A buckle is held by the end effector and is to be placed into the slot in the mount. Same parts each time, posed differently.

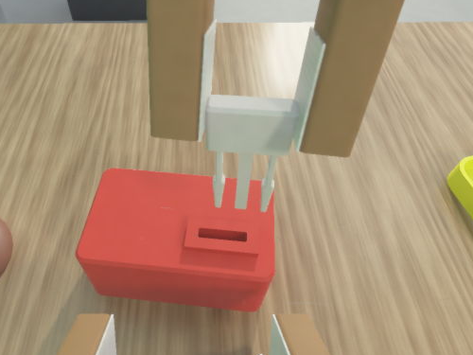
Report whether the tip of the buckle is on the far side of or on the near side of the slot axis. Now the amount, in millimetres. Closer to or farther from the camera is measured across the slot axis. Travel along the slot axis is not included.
Near side, 2.8 mm
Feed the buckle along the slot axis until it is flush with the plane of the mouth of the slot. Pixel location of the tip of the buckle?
(233, 241)
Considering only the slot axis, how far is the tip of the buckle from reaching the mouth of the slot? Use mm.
27.3 mm

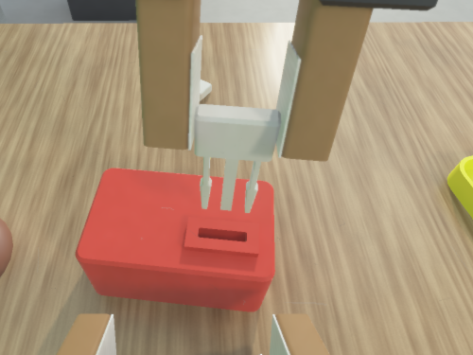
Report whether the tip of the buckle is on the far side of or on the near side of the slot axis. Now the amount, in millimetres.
0.0 mm
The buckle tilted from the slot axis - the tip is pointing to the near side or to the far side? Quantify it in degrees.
0 degrees
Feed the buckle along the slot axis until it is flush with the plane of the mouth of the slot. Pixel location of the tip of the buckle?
(222, 234)
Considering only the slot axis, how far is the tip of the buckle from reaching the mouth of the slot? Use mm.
21.2 mm

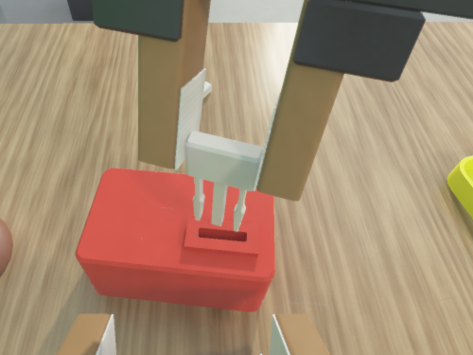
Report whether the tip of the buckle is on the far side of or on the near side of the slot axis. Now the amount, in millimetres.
Far side, 0.1 mm
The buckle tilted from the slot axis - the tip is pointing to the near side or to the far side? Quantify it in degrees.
Far side, 2 degrees
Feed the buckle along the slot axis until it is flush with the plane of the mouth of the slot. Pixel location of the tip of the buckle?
(216, 233)
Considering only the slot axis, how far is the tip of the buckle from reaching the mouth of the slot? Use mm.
9.8 mm

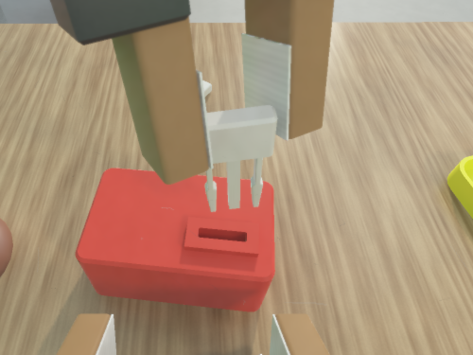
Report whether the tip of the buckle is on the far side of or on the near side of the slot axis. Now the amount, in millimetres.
Far side, 1.2 mm
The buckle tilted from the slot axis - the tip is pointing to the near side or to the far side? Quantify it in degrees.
Far side, 4 degrees
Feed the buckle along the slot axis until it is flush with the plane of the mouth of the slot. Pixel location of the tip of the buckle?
(229, 233)
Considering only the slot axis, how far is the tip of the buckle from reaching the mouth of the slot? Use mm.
21.4 mm

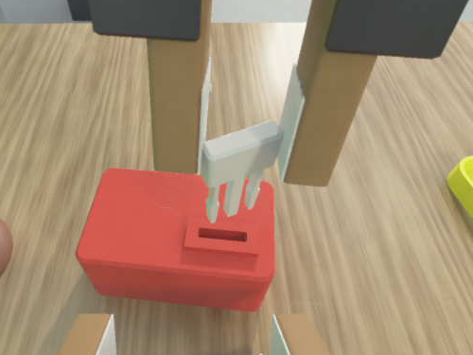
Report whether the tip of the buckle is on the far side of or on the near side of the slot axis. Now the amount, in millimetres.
Far side, 1.4 mm
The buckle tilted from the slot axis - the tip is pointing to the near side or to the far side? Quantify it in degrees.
Far side, 7 degrees
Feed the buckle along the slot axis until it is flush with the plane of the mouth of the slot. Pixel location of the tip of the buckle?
(226, 232)
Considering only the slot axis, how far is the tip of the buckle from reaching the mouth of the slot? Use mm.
16.1 mm

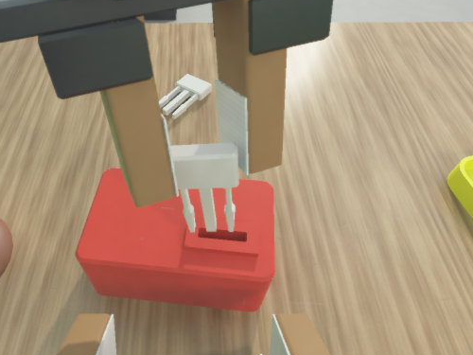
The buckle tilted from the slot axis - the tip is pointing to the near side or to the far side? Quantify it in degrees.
Near side, 1 degree
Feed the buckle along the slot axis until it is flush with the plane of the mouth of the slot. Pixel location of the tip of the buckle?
(211, 234)
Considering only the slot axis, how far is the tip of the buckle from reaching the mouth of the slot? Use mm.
5.0 mm

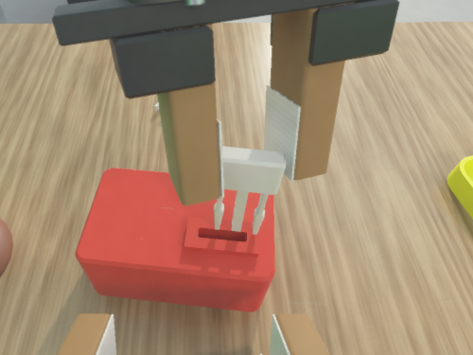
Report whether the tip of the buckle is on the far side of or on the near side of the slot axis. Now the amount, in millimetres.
Far side, 3.6 mm
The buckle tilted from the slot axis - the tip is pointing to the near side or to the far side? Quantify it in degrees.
0 degrees
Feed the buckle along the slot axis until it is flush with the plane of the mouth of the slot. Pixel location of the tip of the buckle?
(235, 229)
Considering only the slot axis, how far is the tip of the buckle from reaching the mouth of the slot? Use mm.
1.7 mm

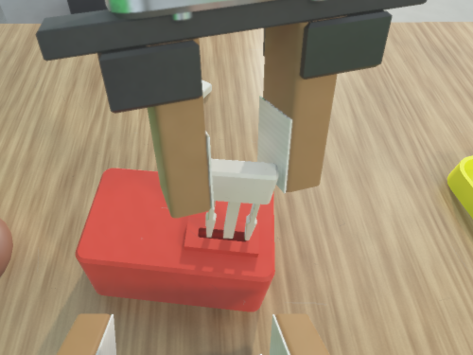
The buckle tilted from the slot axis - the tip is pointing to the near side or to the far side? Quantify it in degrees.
Far side, 2 degrees
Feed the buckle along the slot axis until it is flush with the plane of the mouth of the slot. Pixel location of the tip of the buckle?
(227, 234)
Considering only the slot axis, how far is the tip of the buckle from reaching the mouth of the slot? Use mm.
0.4 mm
